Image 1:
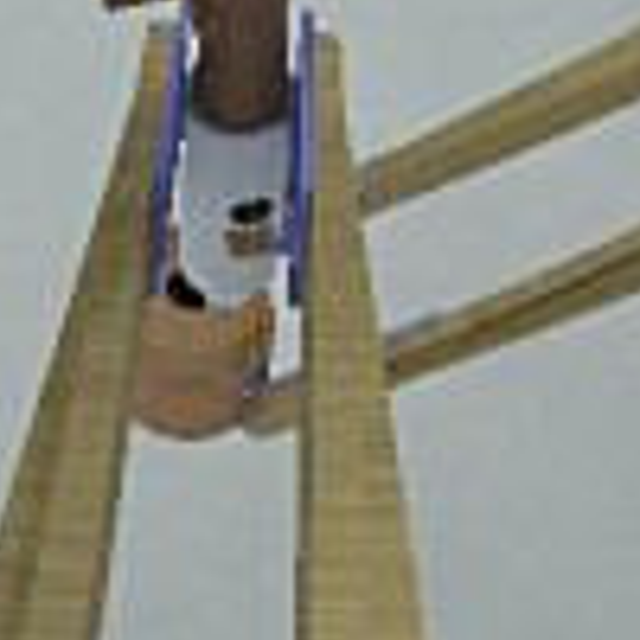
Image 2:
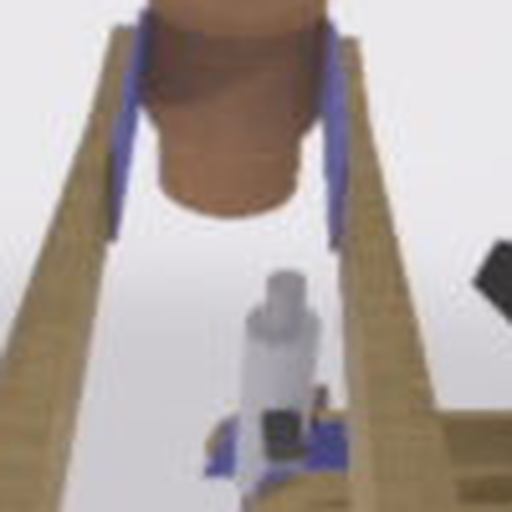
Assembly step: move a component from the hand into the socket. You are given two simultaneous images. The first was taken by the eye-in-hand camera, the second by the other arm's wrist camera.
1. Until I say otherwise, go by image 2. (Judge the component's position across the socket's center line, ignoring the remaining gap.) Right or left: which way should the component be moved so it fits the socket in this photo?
left
